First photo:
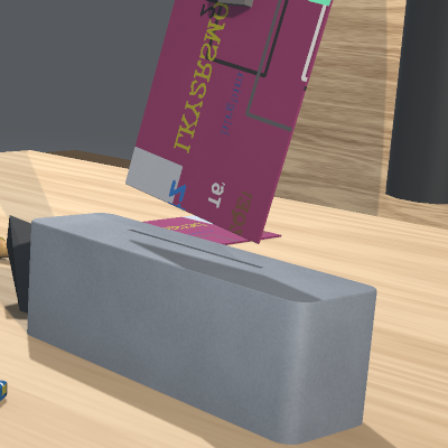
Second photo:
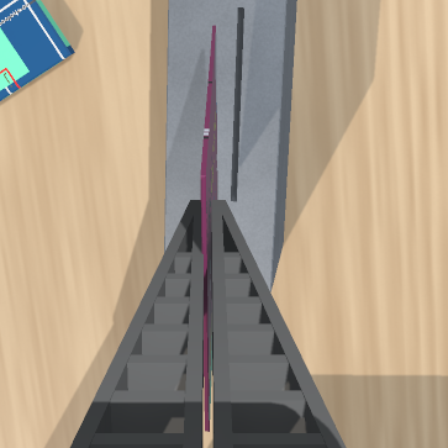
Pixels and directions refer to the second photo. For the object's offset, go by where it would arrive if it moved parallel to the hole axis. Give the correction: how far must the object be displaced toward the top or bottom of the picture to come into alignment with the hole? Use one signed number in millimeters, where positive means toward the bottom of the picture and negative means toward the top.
-2 mm
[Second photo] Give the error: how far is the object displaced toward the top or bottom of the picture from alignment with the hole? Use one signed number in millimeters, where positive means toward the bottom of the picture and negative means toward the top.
+2 mm
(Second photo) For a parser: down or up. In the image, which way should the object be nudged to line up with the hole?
up
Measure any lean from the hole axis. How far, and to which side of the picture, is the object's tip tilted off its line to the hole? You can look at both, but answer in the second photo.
9° to the left
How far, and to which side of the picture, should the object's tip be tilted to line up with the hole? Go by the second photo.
9° to the right
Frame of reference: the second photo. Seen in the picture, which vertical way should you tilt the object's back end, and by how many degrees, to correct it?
Up, 8°
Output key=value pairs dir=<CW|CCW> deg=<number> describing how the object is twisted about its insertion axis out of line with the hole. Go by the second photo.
dir=CCW deg=2
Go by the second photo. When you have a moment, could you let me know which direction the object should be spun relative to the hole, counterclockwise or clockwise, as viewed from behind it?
Clockwise
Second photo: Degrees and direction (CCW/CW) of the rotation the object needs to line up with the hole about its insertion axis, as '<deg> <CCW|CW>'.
2 CW
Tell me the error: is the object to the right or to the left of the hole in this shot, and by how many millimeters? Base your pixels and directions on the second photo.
To the left, 4 millimeters
